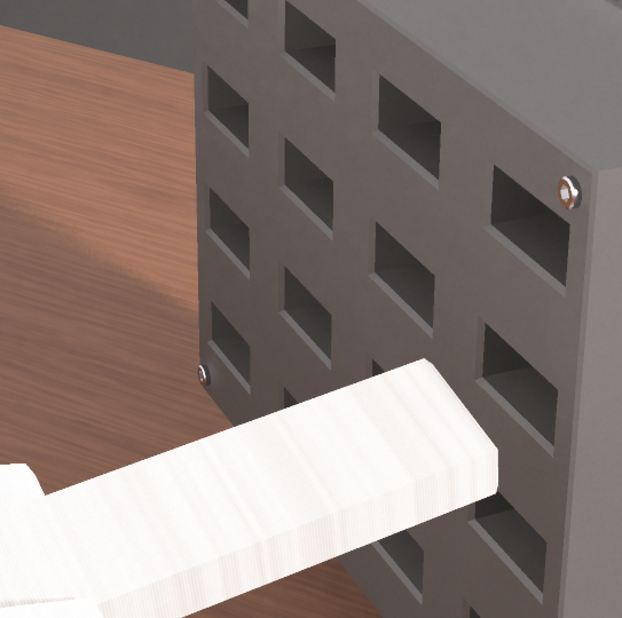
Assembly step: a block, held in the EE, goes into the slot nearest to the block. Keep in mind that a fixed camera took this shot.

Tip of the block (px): (464, 422)
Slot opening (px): (514, 385)
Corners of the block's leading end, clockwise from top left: (432, 364), (497, 449), (498, 483), (434, 397)
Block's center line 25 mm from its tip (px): (320, 477)
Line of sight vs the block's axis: 72°
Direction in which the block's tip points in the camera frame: [0.88, -0.32, 0.36]
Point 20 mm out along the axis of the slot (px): (404, 408)
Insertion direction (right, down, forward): [0.88, -0.17, 0.45]

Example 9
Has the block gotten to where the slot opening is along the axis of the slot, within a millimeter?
No
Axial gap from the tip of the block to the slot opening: 12.7 mm
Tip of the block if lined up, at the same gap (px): (445, 400)
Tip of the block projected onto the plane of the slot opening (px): (535, 407)

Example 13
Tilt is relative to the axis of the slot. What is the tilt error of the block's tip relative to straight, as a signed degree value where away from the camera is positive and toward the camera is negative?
-6°

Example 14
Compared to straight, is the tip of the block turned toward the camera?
Yes

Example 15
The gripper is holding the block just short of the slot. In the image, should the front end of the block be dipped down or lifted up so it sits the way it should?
down

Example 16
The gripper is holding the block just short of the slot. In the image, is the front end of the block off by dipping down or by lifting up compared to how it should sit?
up

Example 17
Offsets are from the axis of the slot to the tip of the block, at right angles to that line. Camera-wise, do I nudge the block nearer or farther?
farther

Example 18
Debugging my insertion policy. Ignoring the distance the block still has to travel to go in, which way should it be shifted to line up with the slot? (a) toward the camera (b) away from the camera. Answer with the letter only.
b

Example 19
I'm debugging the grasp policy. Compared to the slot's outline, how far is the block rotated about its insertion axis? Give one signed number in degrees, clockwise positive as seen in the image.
10°

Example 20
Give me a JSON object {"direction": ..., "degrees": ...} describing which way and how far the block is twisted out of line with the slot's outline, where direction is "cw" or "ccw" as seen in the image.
{"direction": "cw", "degrees": 10}
